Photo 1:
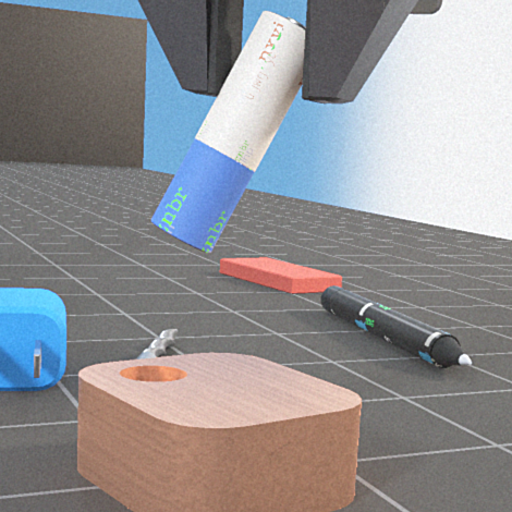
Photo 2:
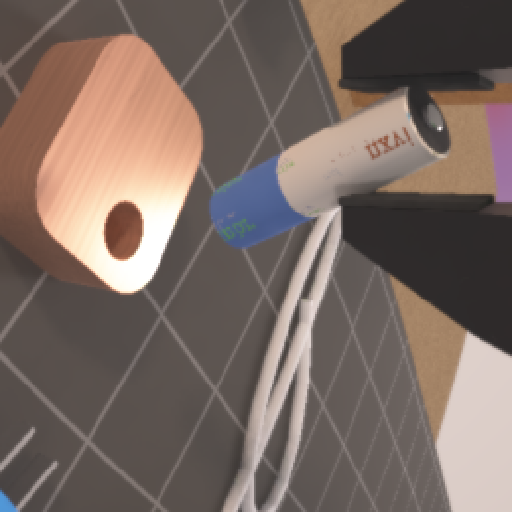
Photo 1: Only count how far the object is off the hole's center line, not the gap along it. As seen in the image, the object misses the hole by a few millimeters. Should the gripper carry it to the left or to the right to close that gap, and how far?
To the left, 4.8 mm

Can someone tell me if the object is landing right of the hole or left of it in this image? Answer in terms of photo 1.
It's landing right of it.

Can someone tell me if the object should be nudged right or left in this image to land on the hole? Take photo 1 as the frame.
It should be nudged left.

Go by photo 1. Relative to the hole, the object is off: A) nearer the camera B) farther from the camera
A

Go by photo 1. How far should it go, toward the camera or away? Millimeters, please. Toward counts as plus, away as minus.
-2.3 mm

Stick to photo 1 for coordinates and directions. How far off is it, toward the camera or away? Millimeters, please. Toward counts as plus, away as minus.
+2.3 mm

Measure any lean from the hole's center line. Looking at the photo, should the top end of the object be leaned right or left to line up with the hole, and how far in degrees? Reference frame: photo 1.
Left, 26°
